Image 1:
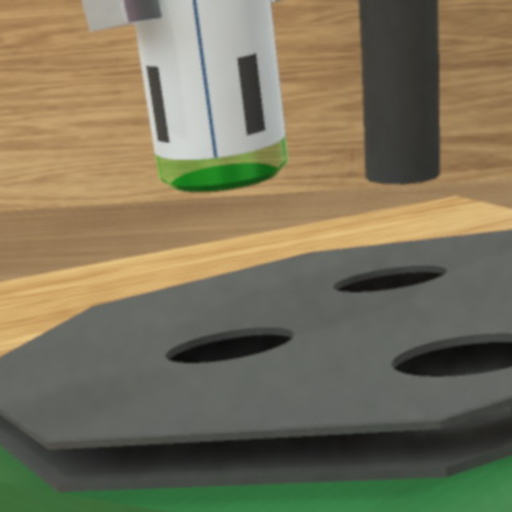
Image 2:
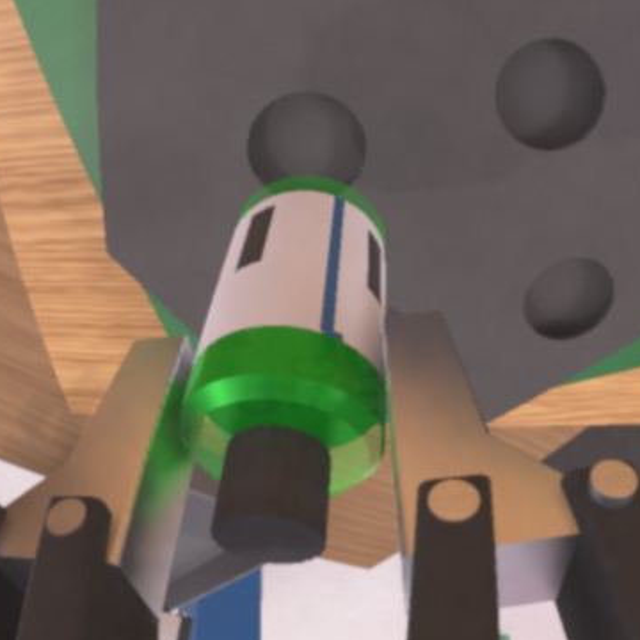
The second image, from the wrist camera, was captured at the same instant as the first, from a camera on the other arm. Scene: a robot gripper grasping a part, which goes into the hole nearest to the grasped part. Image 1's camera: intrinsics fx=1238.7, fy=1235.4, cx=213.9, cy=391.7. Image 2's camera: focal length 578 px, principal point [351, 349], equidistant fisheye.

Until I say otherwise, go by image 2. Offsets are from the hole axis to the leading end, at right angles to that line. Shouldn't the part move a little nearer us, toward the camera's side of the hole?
Yes
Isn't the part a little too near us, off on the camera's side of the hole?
No
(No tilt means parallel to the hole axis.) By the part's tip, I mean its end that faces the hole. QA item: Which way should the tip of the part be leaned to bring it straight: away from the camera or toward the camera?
The tip should be leaned 8.6° away from the camera.
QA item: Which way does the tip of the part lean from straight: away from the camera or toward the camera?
The tip leans 8.6° toward the camera.
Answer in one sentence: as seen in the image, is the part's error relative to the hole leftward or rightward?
Its error is rightward.
